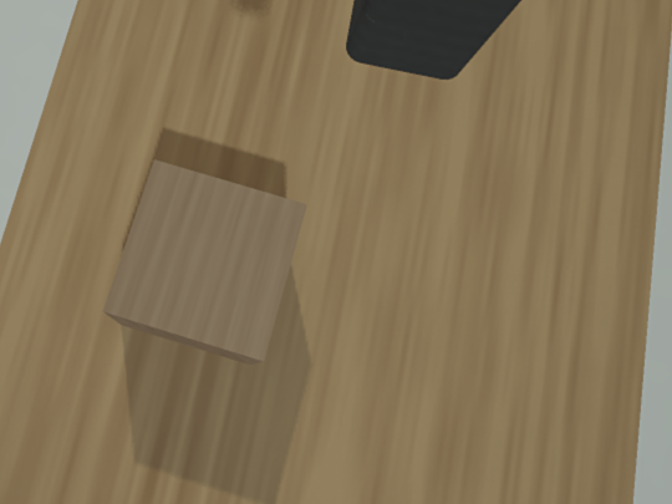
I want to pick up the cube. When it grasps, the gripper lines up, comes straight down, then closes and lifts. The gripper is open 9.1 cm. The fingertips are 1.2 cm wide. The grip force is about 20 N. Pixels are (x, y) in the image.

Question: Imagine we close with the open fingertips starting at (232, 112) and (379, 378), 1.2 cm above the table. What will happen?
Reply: A finger catches its edge, and pushes it aside.
